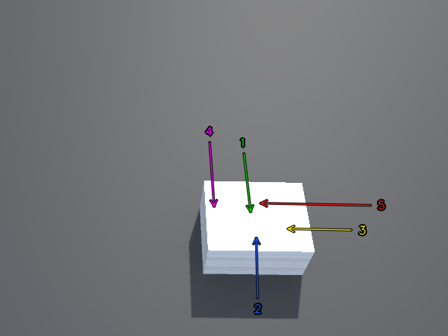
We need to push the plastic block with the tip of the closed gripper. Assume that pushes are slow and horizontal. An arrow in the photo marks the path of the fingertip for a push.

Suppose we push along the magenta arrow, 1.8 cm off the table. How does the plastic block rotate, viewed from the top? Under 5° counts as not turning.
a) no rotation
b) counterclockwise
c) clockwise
b
